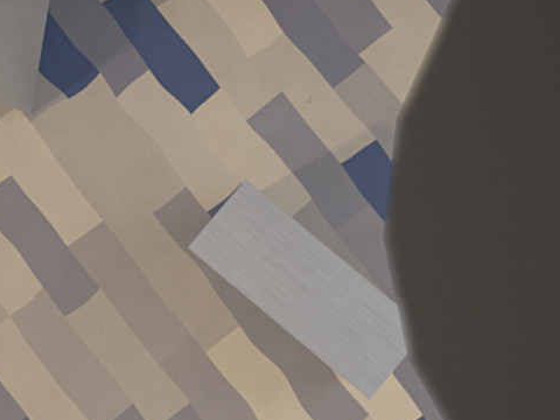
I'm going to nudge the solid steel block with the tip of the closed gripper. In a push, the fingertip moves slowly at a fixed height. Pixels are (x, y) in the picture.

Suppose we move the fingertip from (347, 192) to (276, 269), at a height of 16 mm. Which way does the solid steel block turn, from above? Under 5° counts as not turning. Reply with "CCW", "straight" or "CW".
CCW
